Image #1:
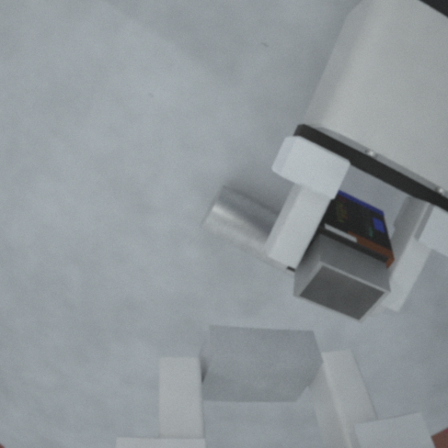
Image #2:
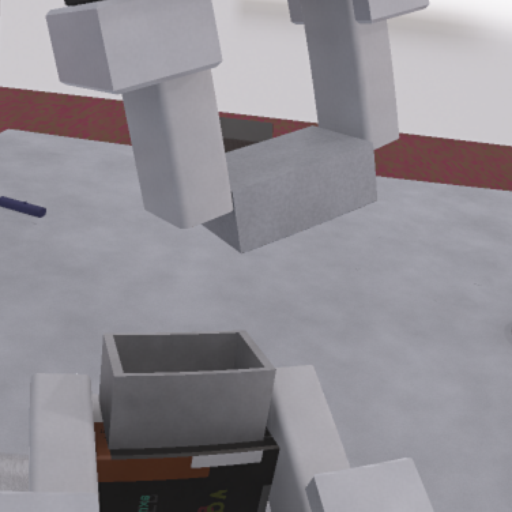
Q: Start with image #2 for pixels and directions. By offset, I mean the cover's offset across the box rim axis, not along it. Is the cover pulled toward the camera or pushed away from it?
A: pushed

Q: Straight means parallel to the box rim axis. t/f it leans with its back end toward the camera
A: true

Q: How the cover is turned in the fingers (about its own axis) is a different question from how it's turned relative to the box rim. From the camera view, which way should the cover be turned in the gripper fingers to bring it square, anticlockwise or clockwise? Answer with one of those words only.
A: anticlockwise

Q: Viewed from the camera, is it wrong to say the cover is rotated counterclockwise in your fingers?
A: Yes

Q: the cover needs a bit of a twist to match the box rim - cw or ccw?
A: cw

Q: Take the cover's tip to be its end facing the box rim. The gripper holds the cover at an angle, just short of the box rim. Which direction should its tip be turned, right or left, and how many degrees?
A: Left, 12 degrees

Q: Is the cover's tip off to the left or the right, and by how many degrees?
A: The right, 12°

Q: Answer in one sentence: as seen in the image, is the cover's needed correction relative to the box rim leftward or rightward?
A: Its needed correction is leftward.

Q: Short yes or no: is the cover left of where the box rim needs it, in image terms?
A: No
